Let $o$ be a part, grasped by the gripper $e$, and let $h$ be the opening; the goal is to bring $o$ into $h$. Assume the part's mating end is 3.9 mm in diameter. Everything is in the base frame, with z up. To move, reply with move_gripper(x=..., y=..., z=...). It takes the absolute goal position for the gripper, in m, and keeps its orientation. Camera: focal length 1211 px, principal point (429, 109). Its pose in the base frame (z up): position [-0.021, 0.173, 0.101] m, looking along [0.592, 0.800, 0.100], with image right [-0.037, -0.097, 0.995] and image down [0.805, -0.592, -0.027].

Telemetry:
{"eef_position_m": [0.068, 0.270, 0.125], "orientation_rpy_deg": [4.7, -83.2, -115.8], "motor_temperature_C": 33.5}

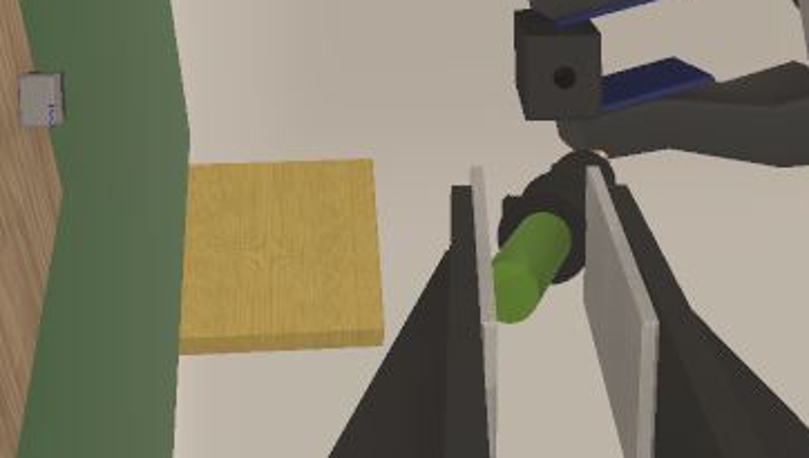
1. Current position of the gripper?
[0.068, 0.270, 0.125]

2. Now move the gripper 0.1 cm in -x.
move_gripper(x=0.067, y=0.270, z=0.125)

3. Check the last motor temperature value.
33.5 C

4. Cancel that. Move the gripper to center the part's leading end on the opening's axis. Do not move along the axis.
move_gripper(x=0.068, y=0.270, z=0.126)
